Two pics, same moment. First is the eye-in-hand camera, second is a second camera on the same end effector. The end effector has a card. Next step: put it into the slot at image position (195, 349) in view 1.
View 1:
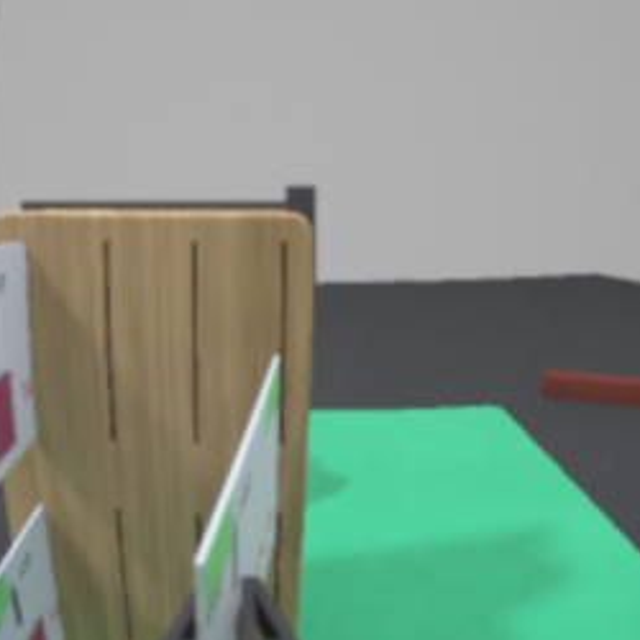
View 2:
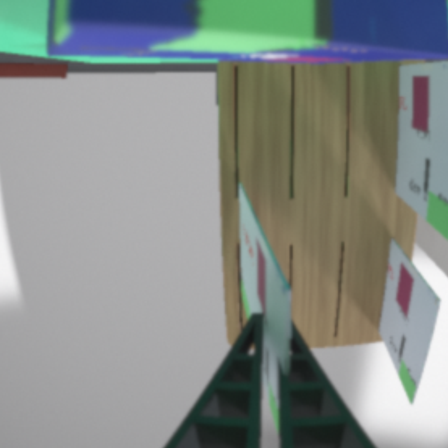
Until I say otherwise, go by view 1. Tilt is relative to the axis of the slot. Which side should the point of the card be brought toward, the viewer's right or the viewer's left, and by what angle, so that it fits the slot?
The viewer's left, 10°
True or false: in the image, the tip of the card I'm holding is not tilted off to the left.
True
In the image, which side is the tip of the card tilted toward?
Right
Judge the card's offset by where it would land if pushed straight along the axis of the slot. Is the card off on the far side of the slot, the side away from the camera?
Yes
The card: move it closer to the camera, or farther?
Closer
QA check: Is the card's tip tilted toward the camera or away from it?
The tip is tilted 2° toward the camera.
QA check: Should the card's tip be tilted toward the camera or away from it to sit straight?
The tip should be tilted 2° away from the camera.
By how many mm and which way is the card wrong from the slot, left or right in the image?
20 mm right
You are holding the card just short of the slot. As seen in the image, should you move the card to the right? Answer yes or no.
No
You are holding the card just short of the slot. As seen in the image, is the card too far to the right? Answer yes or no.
Yes
